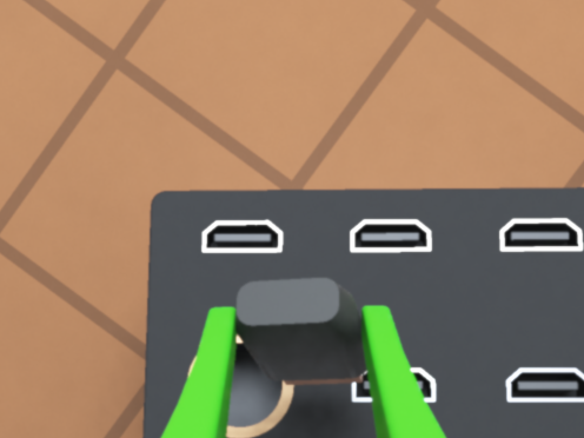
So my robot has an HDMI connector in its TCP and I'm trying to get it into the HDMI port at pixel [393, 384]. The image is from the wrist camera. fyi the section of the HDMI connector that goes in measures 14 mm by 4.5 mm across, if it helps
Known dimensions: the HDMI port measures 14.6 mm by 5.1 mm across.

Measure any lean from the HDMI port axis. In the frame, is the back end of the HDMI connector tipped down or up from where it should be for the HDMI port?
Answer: up

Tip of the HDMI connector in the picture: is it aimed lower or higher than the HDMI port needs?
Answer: lower

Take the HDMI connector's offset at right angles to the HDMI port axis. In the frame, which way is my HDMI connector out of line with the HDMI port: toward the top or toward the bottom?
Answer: top

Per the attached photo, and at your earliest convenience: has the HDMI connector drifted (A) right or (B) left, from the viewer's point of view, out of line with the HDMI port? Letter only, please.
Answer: B

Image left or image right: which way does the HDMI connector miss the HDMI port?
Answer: Image left

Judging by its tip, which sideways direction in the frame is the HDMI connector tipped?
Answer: Right

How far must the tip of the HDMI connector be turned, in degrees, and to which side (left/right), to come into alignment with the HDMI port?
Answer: 9.1 degrees, left

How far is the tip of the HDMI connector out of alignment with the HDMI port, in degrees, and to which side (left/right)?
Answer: 9.1 degrees, right
